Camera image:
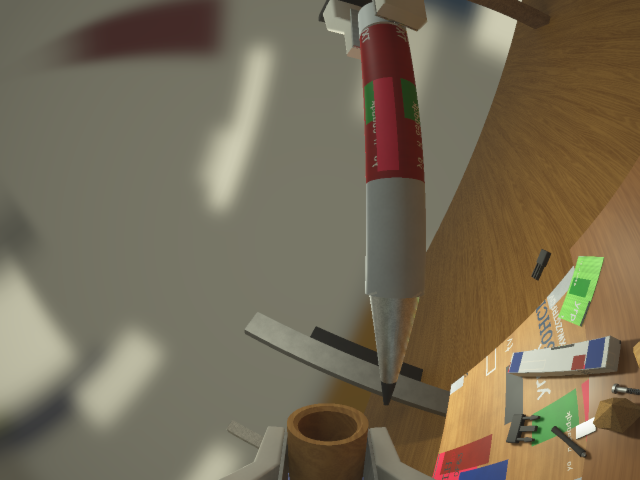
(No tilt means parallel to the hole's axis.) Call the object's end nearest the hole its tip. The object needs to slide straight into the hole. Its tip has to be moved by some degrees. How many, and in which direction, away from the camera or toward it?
3 degrees, toward the camera.

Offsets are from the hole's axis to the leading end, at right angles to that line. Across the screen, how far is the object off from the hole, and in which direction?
18.1 mm to the right

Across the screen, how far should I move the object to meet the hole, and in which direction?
18.1 mm to the left

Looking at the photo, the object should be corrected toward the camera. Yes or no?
Yes
